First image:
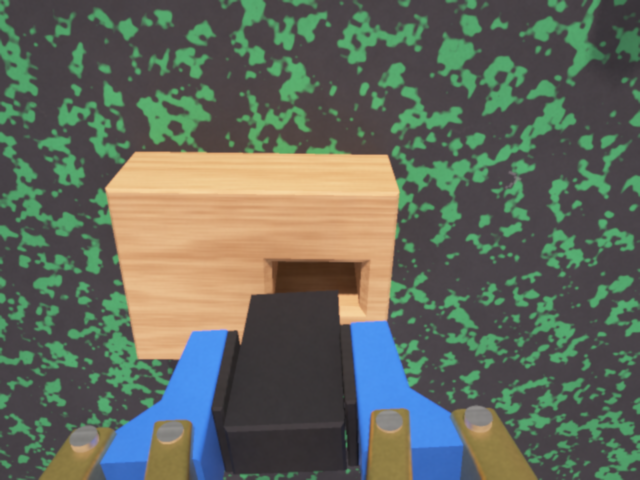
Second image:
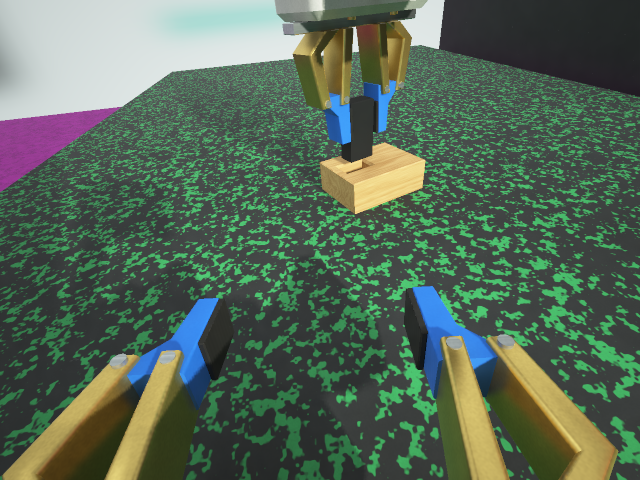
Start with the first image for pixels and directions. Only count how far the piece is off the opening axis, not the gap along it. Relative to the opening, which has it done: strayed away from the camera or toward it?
away
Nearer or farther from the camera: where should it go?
nearer
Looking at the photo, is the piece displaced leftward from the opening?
Yes
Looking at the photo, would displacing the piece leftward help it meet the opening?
No
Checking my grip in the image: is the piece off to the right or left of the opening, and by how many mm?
Left, 5.0 mm
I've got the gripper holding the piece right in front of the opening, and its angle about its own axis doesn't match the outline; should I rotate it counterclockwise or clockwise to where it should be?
Rotate it 5° clockwise.
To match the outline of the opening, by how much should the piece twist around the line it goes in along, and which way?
Clockwise, 5°.
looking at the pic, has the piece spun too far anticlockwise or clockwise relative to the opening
anticlockwise
